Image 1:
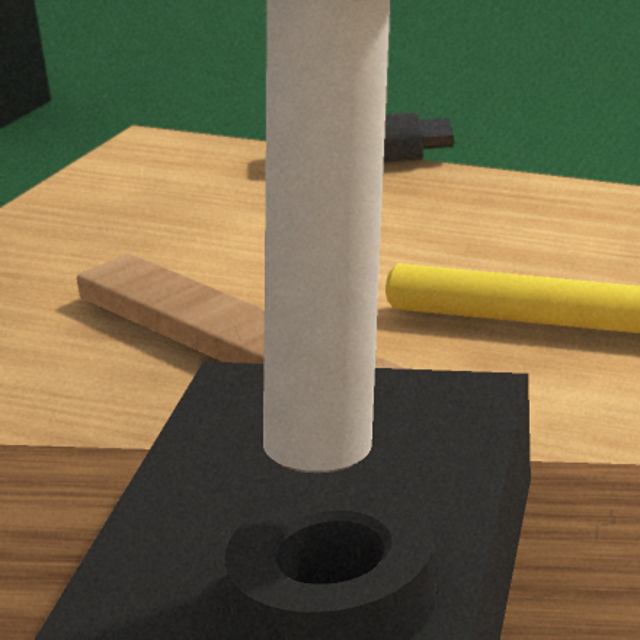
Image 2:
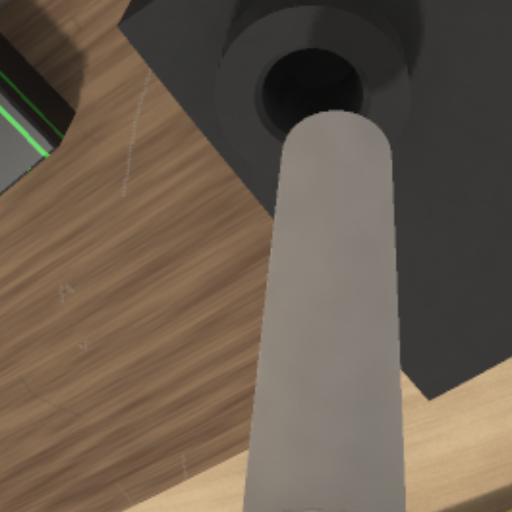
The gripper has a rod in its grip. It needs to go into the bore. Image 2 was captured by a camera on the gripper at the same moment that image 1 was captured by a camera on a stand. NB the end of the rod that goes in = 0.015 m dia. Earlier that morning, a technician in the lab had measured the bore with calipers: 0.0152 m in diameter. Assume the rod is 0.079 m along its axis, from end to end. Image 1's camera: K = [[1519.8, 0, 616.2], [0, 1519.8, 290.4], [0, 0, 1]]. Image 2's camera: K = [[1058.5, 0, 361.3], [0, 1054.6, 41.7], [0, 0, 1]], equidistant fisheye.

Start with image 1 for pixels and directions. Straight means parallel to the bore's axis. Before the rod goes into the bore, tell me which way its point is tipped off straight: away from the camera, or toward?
Toward
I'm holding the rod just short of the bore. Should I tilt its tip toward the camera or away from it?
Away from the camera.
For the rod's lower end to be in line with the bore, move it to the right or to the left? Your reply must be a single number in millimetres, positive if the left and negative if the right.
-0.4
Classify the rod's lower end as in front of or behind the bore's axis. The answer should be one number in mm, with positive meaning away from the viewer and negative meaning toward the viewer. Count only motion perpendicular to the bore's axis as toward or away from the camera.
4.1
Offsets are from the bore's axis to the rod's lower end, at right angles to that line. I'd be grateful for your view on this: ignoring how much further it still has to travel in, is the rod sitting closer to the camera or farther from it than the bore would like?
farther
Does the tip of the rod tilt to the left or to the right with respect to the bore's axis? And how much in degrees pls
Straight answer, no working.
6° left
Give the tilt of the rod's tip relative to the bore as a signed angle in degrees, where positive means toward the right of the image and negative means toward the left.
-6°
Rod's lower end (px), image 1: (317, 449)
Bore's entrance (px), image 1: (330, 546)
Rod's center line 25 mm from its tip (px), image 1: (321, 286)
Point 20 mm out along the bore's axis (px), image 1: (318, 427)
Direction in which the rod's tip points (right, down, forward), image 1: [-0.10, 0.91, 0.39]
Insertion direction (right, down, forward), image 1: [-0.01, 0.89, 0.45]
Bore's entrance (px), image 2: (312, 98)
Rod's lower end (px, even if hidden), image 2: (336, 153)
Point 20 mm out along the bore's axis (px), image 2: (311, 159)
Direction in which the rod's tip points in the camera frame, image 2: [0.00, -0.46, 0.89]
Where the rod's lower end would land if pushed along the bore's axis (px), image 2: (335, 112)
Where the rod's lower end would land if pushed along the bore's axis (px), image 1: (325, 529)
